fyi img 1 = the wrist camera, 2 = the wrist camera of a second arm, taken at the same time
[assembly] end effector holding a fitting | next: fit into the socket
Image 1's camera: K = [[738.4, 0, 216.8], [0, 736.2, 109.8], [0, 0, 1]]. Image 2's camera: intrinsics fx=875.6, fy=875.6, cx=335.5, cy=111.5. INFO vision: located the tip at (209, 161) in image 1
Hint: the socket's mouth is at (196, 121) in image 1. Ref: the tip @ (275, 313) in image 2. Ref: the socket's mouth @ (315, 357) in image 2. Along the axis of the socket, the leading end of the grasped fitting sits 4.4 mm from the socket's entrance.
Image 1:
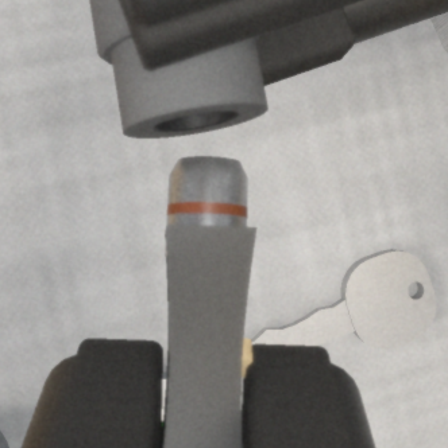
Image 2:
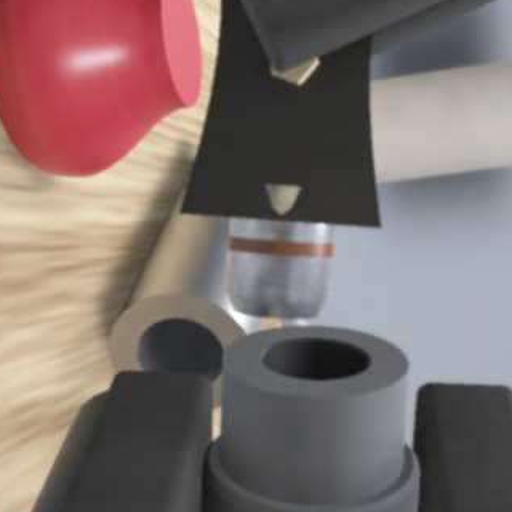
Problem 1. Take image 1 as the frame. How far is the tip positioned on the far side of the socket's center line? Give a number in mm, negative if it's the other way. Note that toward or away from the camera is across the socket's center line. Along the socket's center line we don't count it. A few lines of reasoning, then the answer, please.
Image 1: tip at (209, 161), socket at (196, 121)
Image 2: tip at (275, 313), socket at (315, 357)
Let g be the gap along the axis, d the offset away from image 1's camera, and s the offset to the right in image 1
s ≈ 0.7 mm
In image 1 it looks 5.0 mm out along the axis: 0.98 g + 0.18 d = 5.0
In image 2 it looks -3.7 mm across the axis (right is positive): -1.0 d + 0.08 s = -3.7
Solving: g = 4.4 mm, d = 3.8 mm
So: 3.8
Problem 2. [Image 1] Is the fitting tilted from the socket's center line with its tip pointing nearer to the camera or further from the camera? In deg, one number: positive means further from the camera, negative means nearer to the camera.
3
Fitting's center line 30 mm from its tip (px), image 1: (199, 431)
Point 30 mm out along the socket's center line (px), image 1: (242, 391)
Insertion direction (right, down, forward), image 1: [-0.17, -0.97, 0.19]
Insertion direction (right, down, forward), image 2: [-0.04, 0.99, 0.10]
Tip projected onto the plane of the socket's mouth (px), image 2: (274, 360)
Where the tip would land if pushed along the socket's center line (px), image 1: (202, 126)
